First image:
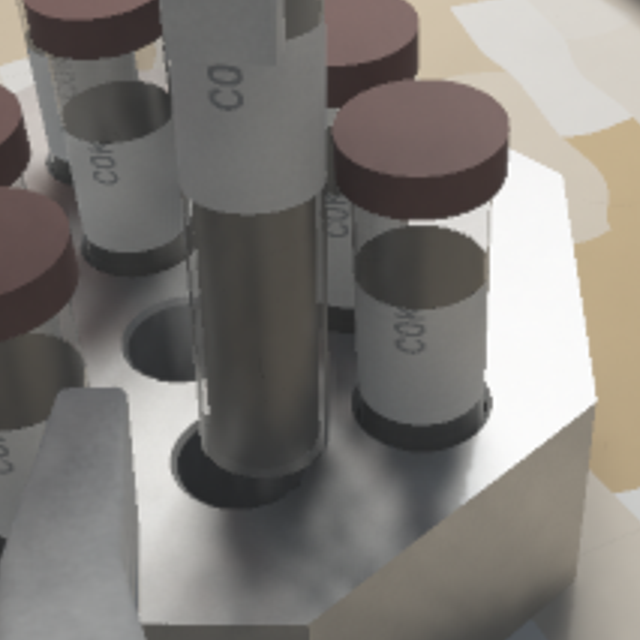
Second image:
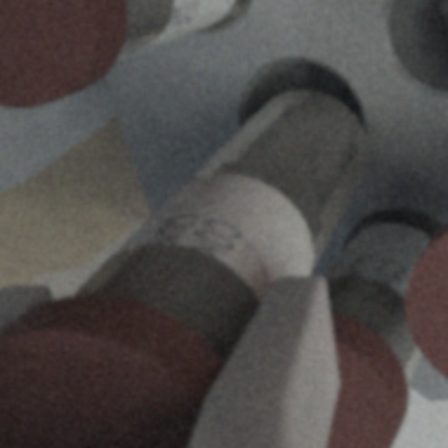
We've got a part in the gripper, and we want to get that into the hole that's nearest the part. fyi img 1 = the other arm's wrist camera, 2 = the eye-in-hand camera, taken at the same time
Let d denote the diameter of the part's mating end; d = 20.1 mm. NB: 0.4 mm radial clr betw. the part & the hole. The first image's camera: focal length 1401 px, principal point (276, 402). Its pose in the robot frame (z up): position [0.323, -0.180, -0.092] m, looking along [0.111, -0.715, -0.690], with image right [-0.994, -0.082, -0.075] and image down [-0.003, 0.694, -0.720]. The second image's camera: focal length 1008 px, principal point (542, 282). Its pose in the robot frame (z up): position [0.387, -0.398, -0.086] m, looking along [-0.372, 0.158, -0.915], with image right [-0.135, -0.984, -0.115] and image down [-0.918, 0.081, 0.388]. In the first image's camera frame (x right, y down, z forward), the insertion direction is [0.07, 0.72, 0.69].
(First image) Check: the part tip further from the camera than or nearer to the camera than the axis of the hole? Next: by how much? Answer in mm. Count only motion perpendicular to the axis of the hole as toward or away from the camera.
1 mm further
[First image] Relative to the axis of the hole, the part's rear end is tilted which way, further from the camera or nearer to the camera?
Further
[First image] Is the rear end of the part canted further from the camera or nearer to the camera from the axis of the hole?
Further
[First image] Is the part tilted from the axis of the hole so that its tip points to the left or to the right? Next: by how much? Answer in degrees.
3° left
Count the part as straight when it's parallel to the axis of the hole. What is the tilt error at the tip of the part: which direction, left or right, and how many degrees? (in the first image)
Left, 3°
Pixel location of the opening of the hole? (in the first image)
(241, 455)
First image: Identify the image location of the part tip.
(265, 440)
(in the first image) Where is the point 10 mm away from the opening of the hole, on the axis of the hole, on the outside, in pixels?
(235, 410)
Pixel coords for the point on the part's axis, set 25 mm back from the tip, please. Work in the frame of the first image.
(259, 307)
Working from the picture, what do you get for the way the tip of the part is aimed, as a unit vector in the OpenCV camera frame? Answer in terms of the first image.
[0.03, 0.79, 0.61]
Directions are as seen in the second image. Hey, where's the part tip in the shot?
(310, 146)
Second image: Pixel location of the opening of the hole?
(302, 122)
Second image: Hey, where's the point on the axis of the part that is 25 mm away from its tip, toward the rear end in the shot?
(275, 194)
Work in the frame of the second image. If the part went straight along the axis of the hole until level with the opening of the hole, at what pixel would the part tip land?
(314, 143)
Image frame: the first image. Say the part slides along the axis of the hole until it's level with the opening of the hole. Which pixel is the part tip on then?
(266, 450)
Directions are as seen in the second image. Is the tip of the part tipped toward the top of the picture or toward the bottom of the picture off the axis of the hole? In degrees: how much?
1° up
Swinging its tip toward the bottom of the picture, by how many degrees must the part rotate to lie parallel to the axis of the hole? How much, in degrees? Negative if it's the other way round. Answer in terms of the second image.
1
